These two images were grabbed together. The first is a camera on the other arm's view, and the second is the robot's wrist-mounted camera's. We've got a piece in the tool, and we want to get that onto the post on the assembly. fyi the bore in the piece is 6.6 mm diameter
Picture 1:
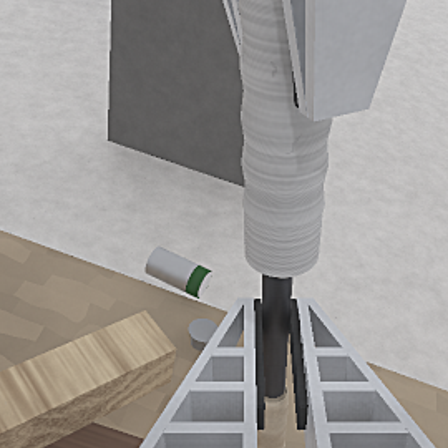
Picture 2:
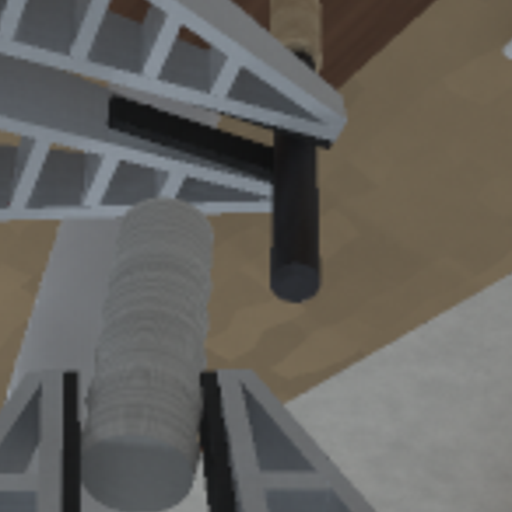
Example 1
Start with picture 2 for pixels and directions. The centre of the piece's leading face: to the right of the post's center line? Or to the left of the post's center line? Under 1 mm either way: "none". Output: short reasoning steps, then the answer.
Leading end at (165, 235), post at (295, 288)
Gap along the axis ≈ 0.2 mm
Pushed straight on, it lands at (165, 234)
Its miss has a component of 133.1 px to the left
Scale that way ≈ 8.41 px/mm
Offset = 133.1 / 8.41 = 15.8 mm
=> left
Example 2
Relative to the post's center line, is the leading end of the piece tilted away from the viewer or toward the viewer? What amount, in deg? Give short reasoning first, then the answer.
If it were straight, the piece would be seen about 36° from end-on
It's seen about 35° from end-on
Its tail end leans 36 - 35 = 1° toward the viewer, so its leading end points away from the viewer
=> 1 degree away
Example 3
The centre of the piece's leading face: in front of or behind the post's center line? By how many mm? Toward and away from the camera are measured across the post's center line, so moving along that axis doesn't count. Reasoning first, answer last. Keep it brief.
Picture 2: leading end at (165, 235), post at (295, 288)
Picture 1: leading end at (281, 254), post at (281, 191)
Let g be the gap along the axis, d the offset away from picture 2's camera, and s the offset to the right in picture 2
s ≈ -15.8 mm
In picture 2 it looks -6.4 mm out along the axis: 0.61 g + 0.79 d + 0.07 s = -6.4
In picture 1 it looks 0.4 mm across the axis (right is positive): 0.9 d - 0.43 s = 0.4
Solving: g = 0.5 mm, d = -7.1 mm
=> 7.1 mm in front
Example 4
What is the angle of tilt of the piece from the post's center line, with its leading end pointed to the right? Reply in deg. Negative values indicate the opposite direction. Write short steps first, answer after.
Leading end at (165, 235)
30 mm back along its center line: (144, 405)
If it were straight, that would be at (141, 407)
The difference has a component of 2.6 px to the right
At about 9.95 px/mm, that's 2.6 / 9.95 = 0.3 mm
Its tail end leans asin(0.3 / 30) = 1° that way, so its leading end points to the left
=> -1
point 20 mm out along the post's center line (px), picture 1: (286, 81)
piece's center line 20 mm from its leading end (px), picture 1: (285, 136)
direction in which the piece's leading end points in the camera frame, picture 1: [0.01, 0.74, 0.68]
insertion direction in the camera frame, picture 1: [0.00, 0.73, 0.68]
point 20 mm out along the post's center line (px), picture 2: (295, 400)
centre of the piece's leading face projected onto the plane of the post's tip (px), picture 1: (281, 255)
